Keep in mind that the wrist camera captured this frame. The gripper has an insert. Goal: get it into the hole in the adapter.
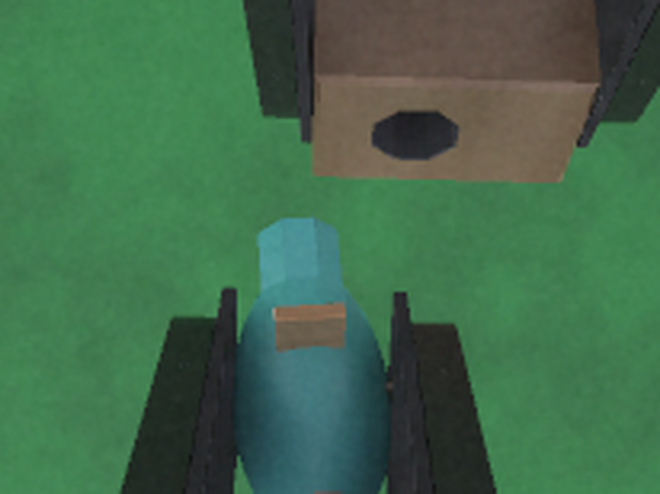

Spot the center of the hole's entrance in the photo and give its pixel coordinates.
x=415, y=136
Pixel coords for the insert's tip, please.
x=297, y=238
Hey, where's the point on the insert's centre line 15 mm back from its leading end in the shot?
x=308, y=368
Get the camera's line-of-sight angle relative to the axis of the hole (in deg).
56
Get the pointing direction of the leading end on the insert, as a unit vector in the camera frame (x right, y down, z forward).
[-0.09, -0.92, 0.39]
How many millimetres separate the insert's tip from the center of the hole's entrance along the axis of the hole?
16 mm
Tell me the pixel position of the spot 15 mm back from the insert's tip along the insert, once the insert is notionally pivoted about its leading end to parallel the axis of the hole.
x=293, y=372
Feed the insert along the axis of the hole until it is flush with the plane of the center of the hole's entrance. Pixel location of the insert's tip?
x=301, y=107
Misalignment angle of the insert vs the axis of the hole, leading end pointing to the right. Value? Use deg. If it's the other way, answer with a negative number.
-6
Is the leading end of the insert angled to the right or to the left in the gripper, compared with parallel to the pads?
left
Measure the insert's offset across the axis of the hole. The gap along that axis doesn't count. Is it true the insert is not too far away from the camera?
Yes
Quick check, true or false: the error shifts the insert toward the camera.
True
